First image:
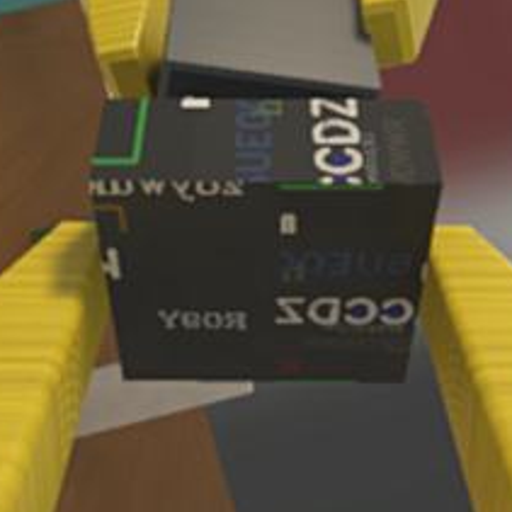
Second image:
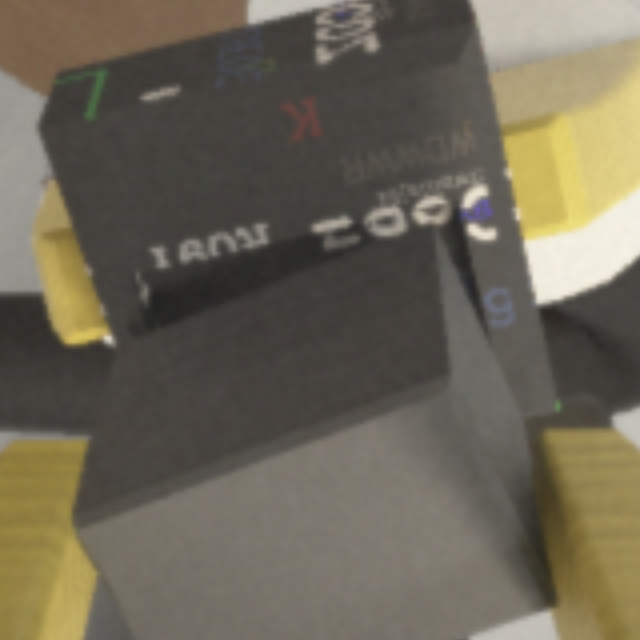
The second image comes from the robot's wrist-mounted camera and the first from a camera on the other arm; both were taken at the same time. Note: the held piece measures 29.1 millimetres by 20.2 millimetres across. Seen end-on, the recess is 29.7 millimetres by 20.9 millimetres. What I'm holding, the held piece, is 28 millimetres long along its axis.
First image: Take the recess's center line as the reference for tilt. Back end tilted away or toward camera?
away
